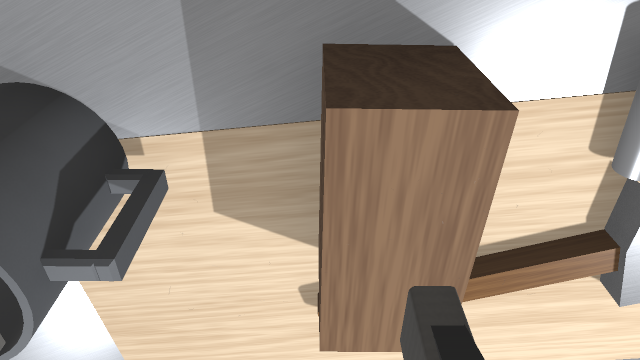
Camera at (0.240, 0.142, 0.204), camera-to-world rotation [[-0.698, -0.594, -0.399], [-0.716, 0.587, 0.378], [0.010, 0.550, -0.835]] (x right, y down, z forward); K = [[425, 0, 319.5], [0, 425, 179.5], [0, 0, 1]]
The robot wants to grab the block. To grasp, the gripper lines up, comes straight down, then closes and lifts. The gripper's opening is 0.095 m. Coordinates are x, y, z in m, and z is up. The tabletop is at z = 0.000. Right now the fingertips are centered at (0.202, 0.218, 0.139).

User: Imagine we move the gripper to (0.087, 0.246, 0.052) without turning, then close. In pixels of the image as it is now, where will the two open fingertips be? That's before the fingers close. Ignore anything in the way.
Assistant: (290, 307) and (467, 306)

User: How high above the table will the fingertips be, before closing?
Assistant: 0.052 m

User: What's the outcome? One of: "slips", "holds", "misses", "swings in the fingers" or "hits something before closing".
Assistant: holds
